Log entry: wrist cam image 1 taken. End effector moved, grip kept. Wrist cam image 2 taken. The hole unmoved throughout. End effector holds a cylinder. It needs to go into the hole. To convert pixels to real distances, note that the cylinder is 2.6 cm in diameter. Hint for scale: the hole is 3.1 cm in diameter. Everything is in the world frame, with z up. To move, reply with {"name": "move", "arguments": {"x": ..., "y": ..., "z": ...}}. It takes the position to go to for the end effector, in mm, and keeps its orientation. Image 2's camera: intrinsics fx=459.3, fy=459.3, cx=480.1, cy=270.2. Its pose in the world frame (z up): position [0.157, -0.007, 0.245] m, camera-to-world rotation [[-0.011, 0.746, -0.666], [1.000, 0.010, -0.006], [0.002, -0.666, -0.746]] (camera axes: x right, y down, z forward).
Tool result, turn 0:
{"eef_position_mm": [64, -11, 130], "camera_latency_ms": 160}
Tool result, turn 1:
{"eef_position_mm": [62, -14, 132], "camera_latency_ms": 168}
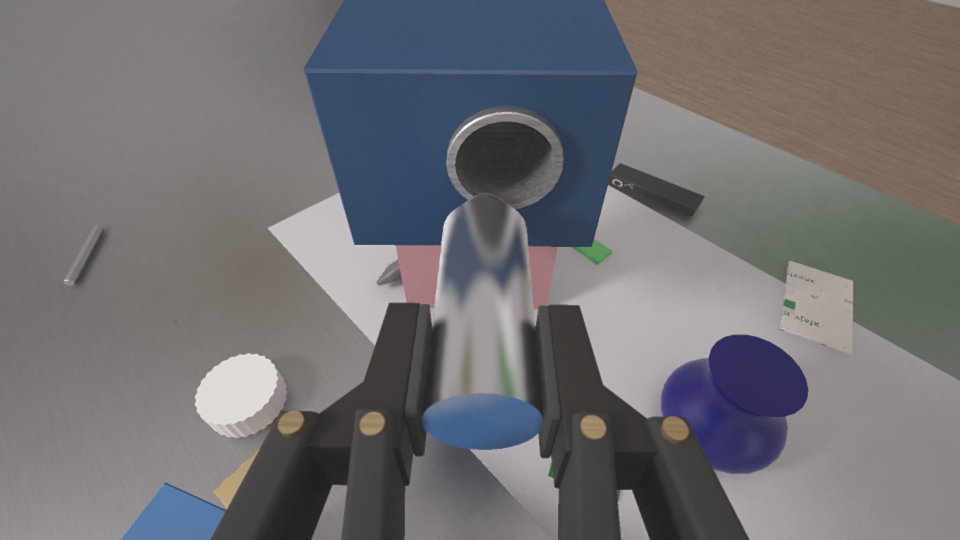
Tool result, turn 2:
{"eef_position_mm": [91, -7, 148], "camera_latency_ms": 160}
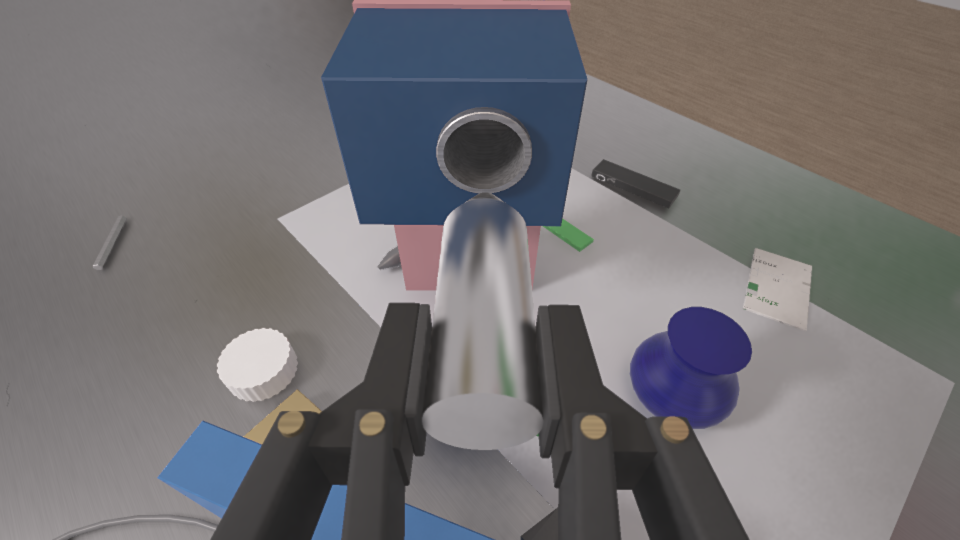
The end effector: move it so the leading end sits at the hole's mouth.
{"name": "move", "arguments": {"x": 62, "y": -8, "z": 146}}
